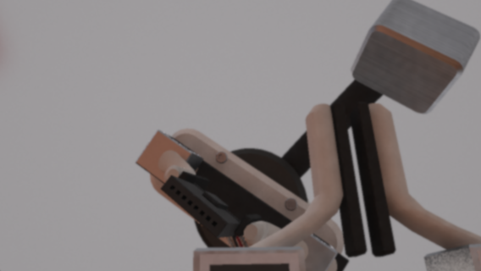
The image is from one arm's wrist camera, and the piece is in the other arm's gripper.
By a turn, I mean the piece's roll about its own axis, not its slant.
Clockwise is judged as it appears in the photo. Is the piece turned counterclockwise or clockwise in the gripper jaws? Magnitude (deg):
Clockwise, 4.0°

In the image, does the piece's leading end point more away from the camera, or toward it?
Toward

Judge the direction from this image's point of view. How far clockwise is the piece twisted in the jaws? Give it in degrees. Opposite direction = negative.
4.0
